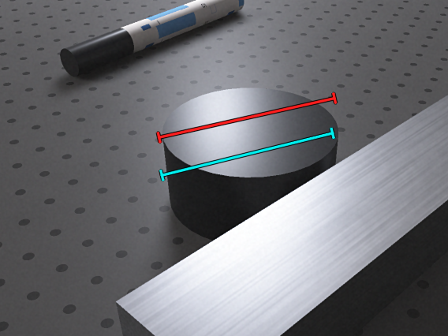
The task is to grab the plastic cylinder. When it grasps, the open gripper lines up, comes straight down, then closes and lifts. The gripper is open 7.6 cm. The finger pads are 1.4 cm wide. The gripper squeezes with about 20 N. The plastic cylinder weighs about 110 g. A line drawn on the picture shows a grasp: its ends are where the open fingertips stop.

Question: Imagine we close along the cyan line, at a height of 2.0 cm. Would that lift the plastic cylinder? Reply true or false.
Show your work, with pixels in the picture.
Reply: Open fingertips: (161, 175) and (332, 133)
Way in: clear.
The fingers overlap it by 1.2 cm from their tips.
Width at the pads: 6.8 cm
Once gripped, the pads press on it head-on.
Weight: about 110 g
Center of mass: (251, 161), 0.0 cm horizontally from the middle of where it's gripped
The pads can hold that.
Answer: true
